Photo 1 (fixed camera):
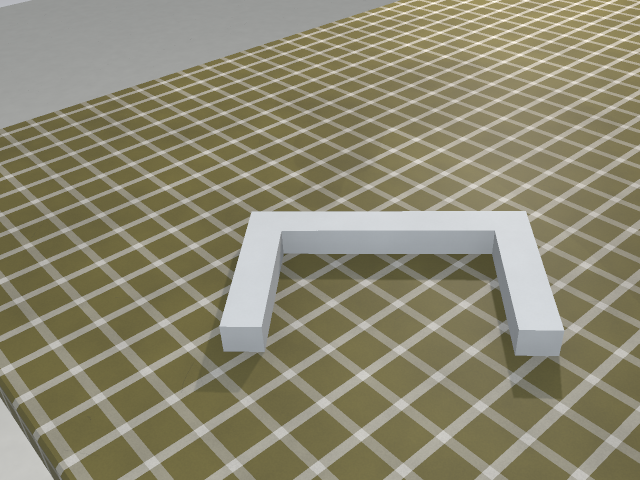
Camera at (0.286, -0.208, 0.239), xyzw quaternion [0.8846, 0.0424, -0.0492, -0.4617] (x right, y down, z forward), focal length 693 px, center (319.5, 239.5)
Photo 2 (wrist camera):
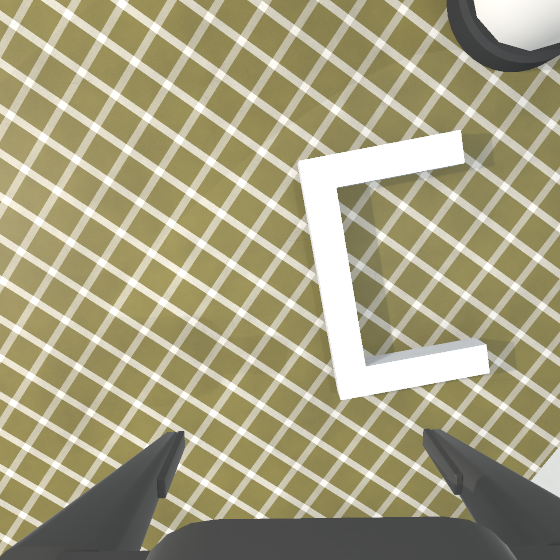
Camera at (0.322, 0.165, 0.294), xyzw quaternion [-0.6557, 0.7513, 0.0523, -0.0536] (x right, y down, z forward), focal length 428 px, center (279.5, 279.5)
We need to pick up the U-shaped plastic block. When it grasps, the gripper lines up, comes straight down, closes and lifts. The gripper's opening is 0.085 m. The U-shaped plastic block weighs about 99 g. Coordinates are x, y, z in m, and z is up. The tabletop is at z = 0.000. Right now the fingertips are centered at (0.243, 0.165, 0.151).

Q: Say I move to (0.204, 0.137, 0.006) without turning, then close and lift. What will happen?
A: A finger hits the U-shaped plastic block on the way in.
